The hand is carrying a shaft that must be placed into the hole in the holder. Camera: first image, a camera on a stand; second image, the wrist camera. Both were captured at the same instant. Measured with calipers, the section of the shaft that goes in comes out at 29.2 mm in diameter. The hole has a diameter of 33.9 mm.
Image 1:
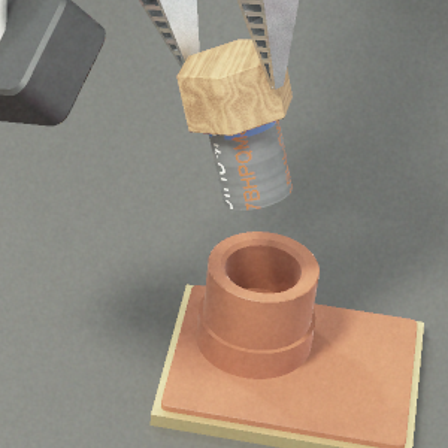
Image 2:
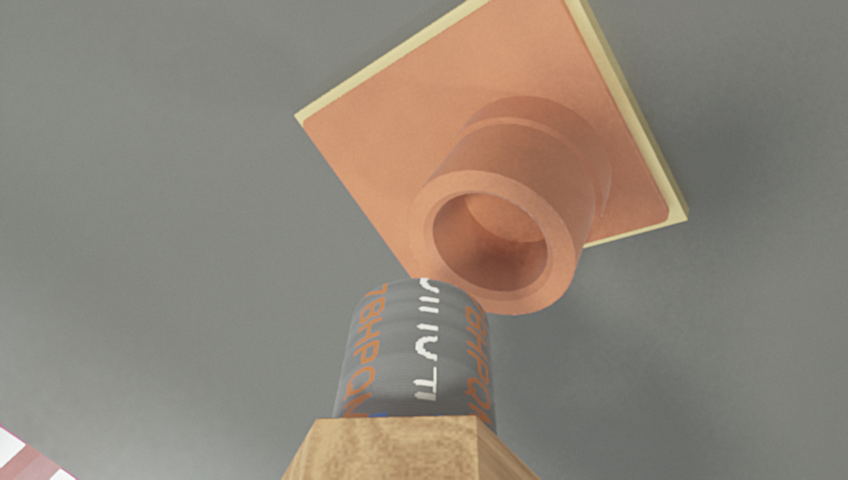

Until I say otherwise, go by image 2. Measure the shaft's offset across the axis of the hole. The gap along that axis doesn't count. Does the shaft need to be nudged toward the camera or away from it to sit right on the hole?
Away from it

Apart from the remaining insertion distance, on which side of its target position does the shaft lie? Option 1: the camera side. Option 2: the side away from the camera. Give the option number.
1

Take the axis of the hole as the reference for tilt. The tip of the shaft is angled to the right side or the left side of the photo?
It is angled to the left side.

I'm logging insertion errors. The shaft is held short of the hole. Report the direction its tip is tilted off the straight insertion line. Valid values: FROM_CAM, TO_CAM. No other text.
FROM_CAM

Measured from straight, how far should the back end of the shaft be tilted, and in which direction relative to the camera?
9°, away from the camera
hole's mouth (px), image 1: (263,265)
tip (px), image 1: (257,194)
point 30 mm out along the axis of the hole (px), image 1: (271,210)
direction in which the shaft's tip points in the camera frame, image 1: [0.24, 0.84, 0.49]
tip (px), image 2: (420,330)
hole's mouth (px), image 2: (485,248)
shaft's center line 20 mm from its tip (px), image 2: (415,409)
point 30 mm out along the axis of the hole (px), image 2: (444,322)
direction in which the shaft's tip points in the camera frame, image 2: [0.04, -0.60, 0.80]
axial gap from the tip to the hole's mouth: 44 mm
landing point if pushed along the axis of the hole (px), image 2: (487,217)
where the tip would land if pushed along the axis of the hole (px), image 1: (247,275)
